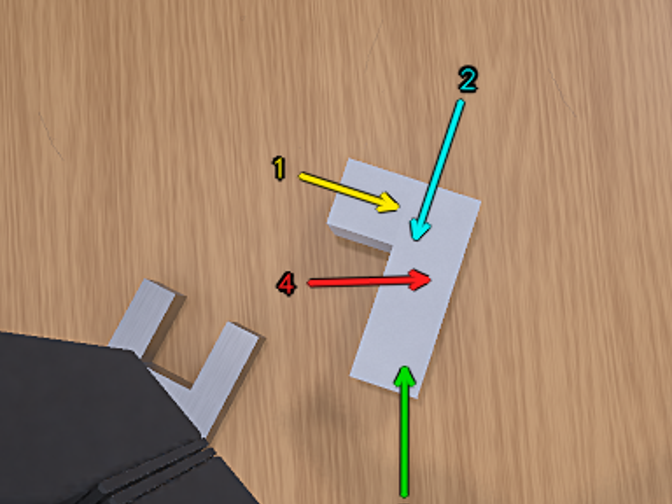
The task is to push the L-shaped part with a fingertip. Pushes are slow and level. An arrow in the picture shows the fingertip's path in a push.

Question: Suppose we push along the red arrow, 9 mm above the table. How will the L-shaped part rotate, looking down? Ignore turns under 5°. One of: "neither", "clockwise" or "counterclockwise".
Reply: counterclockwise
